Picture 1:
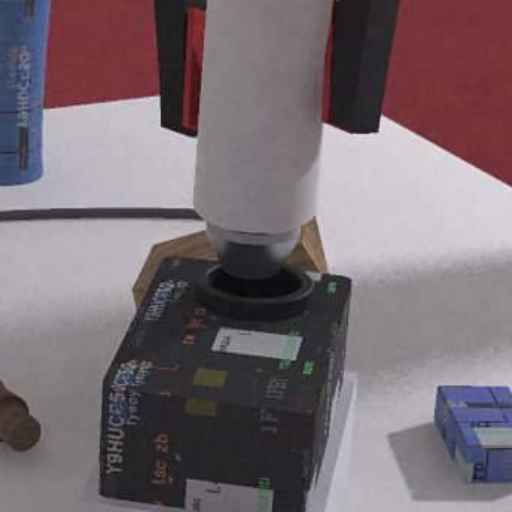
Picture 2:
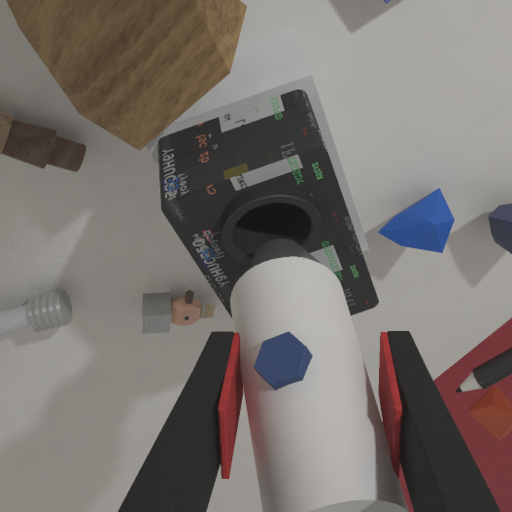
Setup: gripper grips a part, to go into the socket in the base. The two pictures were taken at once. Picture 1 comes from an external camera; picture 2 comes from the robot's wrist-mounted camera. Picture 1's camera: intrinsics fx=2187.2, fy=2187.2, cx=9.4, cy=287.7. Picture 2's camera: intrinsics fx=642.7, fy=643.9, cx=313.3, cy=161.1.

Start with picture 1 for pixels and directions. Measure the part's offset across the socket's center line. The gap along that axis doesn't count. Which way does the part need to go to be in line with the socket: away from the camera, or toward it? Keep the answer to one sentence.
It needs to go away from the camera.
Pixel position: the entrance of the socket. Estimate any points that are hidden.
(254, 279)
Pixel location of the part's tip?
(250, 268)
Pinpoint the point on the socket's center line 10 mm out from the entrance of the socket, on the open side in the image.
(256, 245)
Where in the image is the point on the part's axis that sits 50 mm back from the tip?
(262, 95)
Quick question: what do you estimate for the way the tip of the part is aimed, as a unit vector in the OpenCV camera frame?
[-0.02, 0.92, 0.39]
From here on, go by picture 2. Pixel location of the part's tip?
(277, 254)
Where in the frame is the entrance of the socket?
(272, 232)
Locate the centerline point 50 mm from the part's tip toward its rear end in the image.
(309, 395)
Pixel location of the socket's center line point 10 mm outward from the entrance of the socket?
(277, 255)
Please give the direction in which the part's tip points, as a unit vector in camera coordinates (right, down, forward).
[-0.21, -0.65, 0.73]
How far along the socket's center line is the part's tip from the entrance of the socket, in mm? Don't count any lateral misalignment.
5.2 mm
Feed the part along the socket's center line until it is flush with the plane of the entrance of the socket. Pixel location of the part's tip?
(274, 242)
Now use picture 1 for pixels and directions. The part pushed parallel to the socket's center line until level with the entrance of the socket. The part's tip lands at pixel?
(248, 285)
